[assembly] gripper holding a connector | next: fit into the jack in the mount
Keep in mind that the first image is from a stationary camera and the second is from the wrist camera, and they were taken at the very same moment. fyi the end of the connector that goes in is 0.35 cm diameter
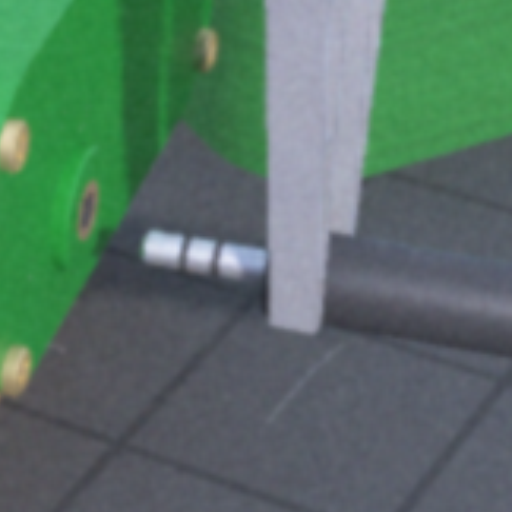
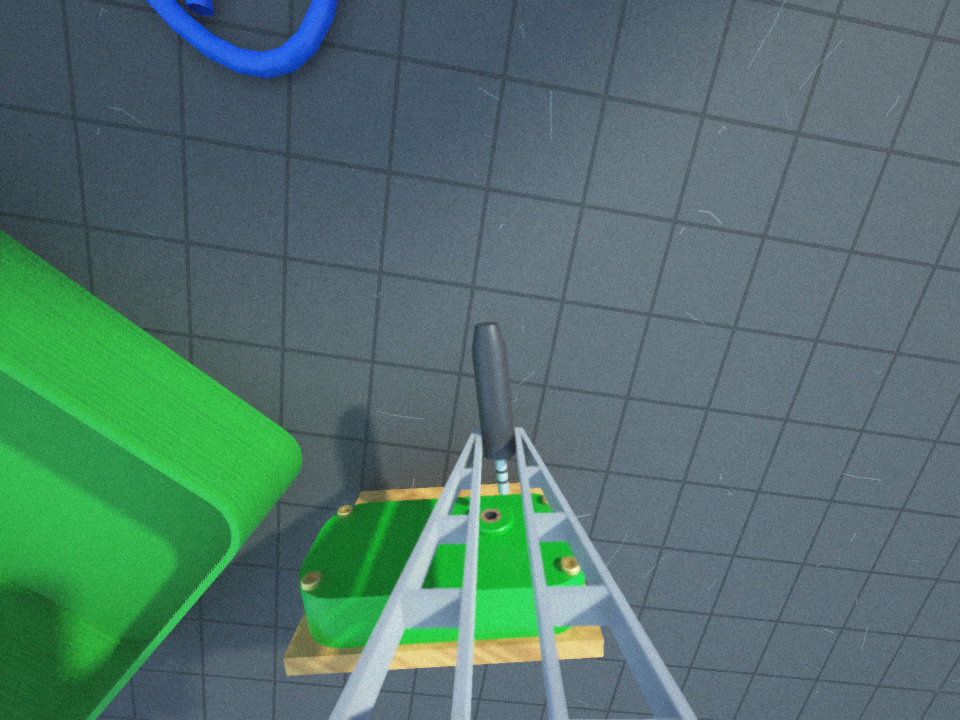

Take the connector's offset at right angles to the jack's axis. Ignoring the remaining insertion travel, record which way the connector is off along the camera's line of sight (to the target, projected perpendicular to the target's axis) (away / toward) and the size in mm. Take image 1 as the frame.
Toward, 3.6 mm
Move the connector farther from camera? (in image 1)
Yes
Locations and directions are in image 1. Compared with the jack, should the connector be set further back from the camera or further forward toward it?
Further back
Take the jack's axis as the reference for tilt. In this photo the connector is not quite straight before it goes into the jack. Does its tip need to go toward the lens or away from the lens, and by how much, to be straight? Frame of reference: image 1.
Away from the lens, 3.4°
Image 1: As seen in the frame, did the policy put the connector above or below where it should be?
Below
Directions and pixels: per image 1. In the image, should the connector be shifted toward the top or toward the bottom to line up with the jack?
Toward the top
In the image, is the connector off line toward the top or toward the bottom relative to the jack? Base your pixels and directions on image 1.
Toward the bottom
